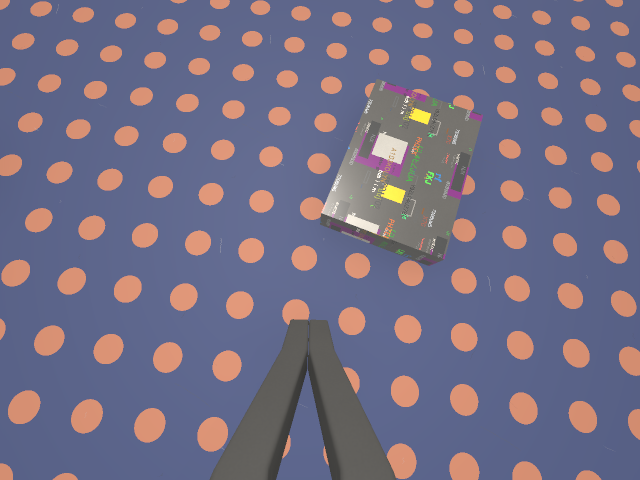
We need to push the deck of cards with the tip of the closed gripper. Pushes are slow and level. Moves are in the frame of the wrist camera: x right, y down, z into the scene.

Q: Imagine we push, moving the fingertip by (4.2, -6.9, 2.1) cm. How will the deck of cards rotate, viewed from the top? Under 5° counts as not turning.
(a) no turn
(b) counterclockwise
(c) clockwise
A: a
